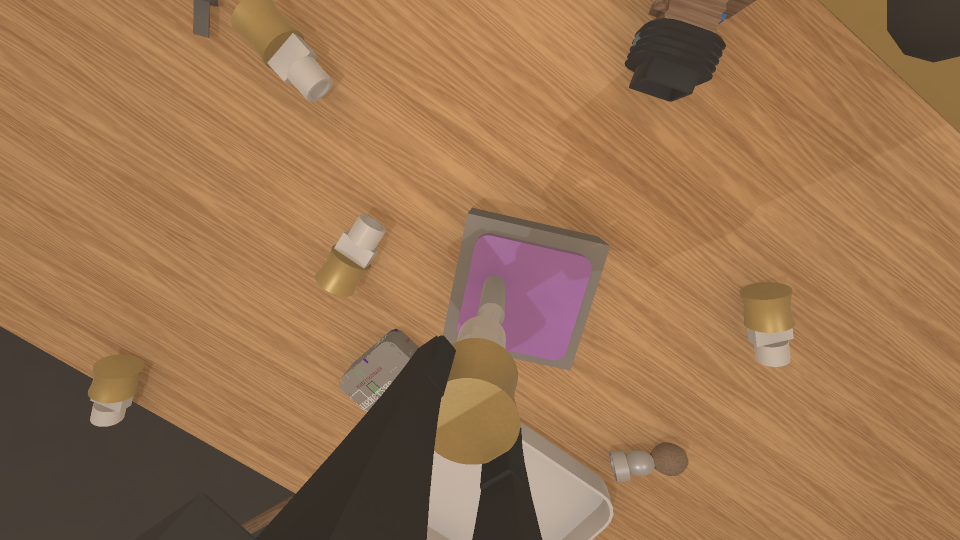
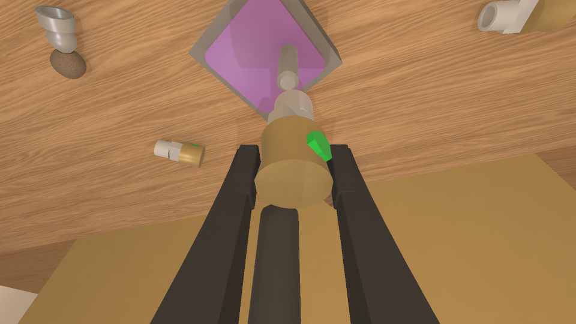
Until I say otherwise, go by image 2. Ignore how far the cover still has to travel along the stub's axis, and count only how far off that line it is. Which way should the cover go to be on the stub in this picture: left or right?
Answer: left
